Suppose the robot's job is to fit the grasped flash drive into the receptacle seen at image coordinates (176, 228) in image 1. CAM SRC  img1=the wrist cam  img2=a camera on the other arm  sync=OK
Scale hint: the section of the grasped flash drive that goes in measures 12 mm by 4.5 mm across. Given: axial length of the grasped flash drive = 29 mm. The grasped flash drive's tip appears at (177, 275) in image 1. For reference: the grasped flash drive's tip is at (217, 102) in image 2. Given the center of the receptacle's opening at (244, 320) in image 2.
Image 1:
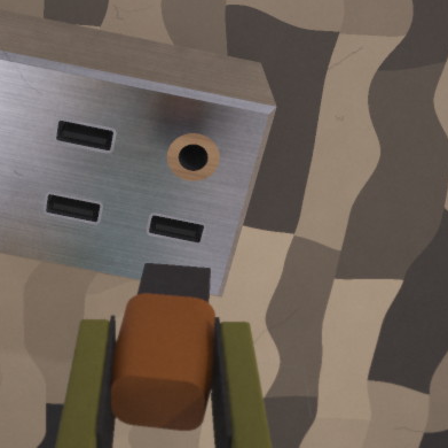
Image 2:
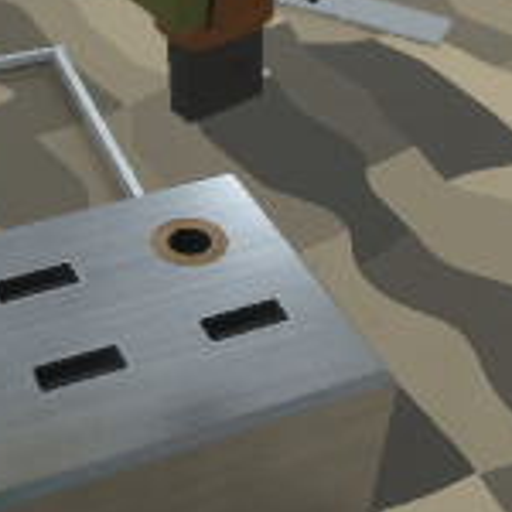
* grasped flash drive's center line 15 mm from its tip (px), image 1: (168, 331)
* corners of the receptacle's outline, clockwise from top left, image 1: (152, 214), (204, 225), (199, 243), (148, 232)
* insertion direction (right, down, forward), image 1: [0.06, -0.35, 0.93]
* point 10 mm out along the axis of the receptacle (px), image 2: (248, 266)
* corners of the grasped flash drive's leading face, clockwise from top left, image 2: (170, 111), (244, 80), (264, 94), (190, 126)
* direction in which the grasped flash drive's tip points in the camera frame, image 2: [0.06, 0.69, 0.72]
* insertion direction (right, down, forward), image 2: [-0.01, 0.70, 0.72]
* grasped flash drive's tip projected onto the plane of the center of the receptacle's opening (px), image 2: (209, 279)
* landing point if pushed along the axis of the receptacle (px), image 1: (181, 191)
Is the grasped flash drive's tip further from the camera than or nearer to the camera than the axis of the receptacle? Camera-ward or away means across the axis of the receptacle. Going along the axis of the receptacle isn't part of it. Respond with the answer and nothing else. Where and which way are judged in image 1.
nearer
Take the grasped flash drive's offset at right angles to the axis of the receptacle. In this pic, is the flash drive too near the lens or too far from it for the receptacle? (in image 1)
Too near
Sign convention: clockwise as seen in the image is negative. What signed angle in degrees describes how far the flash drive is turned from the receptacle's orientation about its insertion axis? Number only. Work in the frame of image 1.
10.7
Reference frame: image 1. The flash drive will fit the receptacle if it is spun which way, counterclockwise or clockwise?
clockwise
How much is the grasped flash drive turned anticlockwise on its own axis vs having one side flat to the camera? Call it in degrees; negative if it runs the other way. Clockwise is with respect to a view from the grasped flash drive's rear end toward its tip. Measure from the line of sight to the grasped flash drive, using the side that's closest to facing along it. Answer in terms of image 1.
6.5
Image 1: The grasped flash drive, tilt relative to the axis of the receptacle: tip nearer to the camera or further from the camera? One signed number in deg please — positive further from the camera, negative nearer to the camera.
1.6
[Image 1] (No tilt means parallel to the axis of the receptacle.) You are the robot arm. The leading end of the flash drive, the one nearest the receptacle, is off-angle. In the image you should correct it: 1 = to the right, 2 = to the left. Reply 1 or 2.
2
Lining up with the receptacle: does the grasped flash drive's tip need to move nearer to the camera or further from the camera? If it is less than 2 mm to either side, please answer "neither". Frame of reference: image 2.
nearer
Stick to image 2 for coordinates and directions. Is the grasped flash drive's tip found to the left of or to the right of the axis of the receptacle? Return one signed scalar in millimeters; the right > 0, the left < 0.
-5.4
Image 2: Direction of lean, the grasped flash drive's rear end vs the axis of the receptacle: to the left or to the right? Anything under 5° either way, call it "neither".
neither
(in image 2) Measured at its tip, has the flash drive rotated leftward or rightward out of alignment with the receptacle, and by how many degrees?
Rightward, 4.0°
